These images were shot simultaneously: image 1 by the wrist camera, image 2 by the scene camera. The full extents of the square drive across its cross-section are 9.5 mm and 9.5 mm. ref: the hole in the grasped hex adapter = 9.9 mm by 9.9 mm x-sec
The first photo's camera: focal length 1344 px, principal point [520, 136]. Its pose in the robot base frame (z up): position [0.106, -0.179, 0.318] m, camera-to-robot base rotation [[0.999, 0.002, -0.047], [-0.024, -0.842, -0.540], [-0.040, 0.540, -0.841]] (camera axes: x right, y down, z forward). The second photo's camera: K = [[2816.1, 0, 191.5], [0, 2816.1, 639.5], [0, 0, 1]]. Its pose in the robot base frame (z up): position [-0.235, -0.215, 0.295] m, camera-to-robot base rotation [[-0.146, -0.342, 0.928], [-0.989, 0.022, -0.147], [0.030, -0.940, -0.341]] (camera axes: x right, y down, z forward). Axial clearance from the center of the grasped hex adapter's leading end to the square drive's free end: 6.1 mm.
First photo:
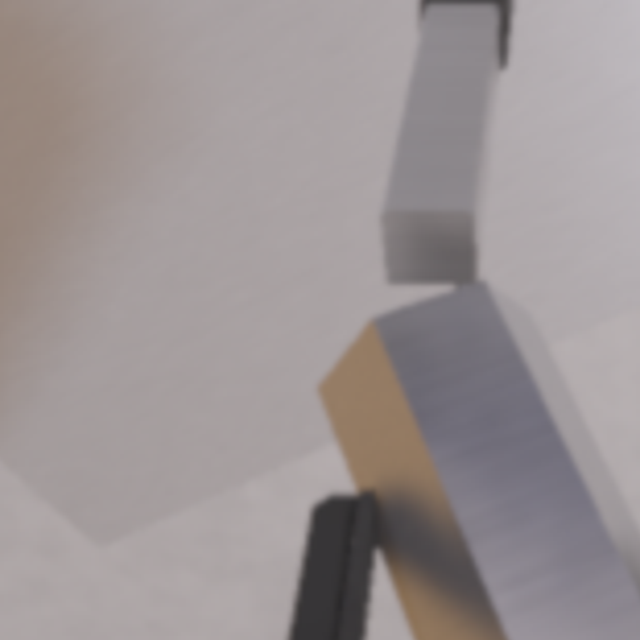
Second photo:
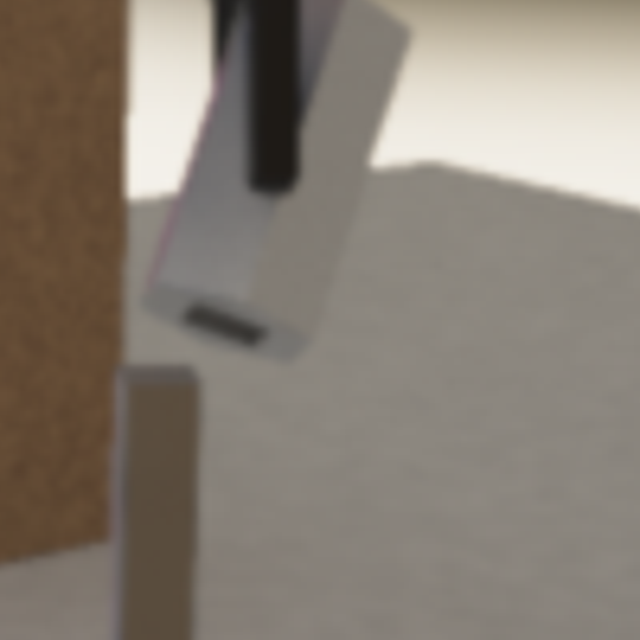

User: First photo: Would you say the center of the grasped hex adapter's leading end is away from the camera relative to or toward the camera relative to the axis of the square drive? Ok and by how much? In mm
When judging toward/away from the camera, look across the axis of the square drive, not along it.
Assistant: away, 8 mm
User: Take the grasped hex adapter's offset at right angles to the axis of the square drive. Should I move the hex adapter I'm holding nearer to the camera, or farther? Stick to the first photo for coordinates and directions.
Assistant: I should move it nearer.
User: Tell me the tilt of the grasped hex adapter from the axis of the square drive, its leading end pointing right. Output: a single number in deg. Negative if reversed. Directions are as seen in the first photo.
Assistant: -29
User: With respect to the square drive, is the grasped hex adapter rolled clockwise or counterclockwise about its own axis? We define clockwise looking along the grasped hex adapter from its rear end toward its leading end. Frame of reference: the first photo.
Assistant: clockwise
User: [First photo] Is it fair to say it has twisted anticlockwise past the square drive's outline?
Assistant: No
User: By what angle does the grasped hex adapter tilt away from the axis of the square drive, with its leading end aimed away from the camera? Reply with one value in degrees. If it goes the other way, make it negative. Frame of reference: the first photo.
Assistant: -18
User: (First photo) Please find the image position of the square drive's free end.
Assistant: [429, 249]
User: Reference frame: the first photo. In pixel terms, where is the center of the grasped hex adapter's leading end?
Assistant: [425, 347]
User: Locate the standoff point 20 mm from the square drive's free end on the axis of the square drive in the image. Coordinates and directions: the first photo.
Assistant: [407, 386]
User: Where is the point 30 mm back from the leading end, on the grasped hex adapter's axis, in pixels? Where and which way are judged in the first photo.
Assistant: [549, 625]
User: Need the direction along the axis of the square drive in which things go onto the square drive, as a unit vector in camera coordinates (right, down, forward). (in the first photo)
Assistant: [0.04, -0.54, 0.84]
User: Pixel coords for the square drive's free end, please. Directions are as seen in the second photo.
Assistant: [158, 374]
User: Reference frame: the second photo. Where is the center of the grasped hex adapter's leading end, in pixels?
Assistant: [224, 325]
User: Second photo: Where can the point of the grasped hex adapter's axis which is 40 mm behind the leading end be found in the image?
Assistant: [323, 25]
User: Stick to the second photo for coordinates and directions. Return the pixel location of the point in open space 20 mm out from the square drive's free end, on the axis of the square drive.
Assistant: [162, 209]
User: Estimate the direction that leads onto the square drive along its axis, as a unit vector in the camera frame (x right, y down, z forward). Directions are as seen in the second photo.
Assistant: [-0.03, 0.94, 0.34]
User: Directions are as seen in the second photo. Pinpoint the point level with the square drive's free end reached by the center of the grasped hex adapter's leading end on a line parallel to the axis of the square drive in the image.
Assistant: [222, 374]
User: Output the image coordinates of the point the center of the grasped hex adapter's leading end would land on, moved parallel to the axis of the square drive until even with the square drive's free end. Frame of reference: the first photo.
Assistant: [431, 308]
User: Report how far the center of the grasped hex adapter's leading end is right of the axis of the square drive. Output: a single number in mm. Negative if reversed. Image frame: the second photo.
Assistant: 8
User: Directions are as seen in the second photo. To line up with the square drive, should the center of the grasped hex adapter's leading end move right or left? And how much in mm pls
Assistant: left, 8 mm
